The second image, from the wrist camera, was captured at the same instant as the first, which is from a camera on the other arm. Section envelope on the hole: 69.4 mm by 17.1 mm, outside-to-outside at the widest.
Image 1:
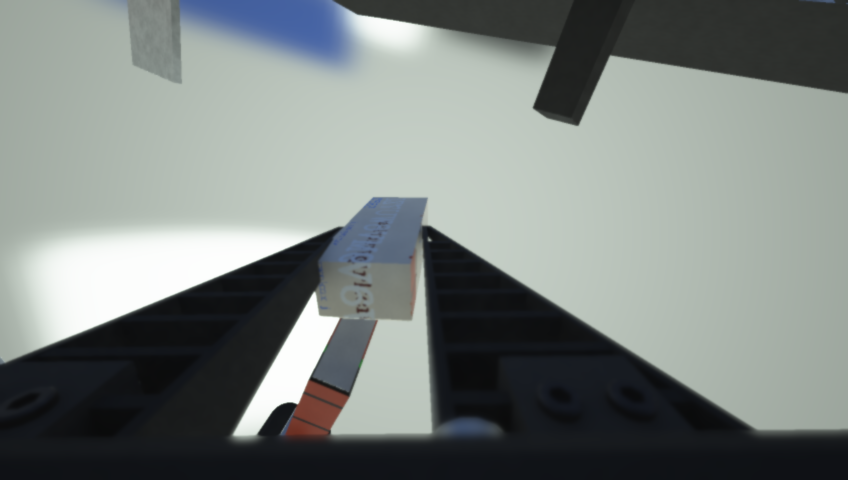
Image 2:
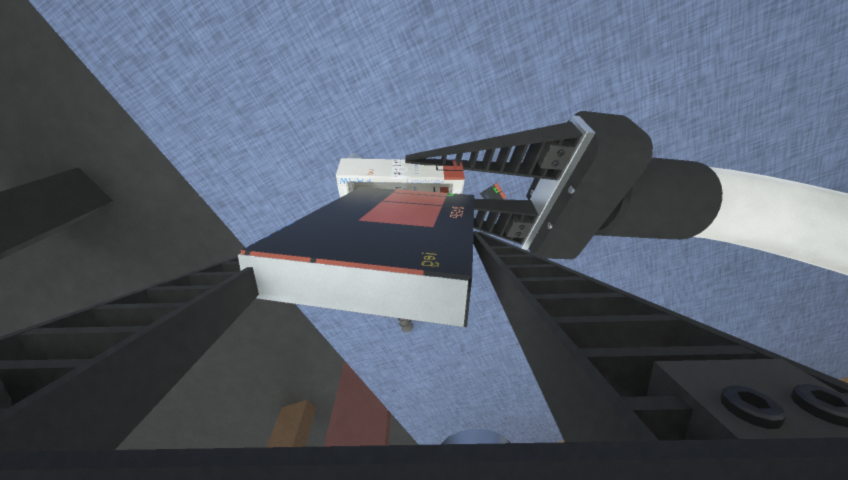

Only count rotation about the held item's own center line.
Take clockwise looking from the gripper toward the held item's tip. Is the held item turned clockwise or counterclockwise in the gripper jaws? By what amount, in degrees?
Clockwise, 4°

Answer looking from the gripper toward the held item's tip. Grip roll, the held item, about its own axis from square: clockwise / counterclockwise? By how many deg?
Clockwise, 4°

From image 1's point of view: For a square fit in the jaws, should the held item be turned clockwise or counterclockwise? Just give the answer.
Clockwise
